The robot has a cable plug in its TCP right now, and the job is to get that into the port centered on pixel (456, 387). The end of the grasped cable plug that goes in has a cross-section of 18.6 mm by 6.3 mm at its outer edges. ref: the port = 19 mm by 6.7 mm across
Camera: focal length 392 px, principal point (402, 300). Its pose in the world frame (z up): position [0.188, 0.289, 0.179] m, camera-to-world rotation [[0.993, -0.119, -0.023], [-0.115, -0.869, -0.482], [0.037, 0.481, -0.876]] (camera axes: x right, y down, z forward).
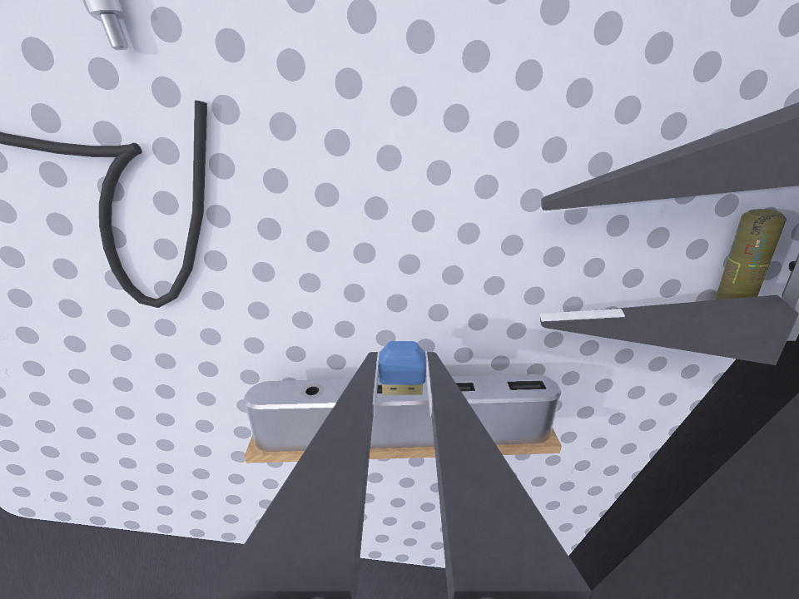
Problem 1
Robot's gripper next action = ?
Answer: Tilt the cable plug's back end 3° toward the camera, pivoting on its leading end. Twist it 2° counterclockwise, as seen from its back end. Shift the cable plug 26.3 mm right and 16.8 mm away from the camera. Then push it straight in.

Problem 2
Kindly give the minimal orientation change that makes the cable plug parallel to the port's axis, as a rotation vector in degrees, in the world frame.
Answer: [3, 0, 0]

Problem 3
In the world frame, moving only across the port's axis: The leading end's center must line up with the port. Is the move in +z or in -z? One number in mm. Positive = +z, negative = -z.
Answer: -13.3

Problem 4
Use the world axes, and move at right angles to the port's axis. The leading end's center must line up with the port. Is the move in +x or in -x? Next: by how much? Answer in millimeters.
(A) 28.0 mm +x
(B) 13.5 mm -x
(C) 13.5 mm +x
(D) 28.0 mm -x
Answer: A

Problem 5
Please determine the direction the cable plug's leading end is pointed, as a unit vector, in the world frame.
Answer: [-0.12, -0.99, 0.06]
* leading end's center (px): (402, 391)
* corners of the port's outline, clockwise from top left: (436, 383), (473, 382), (475, 391), (438, 392)
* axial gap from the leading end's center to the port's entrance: 10.2 mm
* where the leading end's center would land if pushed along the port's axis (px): (402, 407)
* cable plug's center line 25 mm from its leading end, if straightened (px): (402, 347)
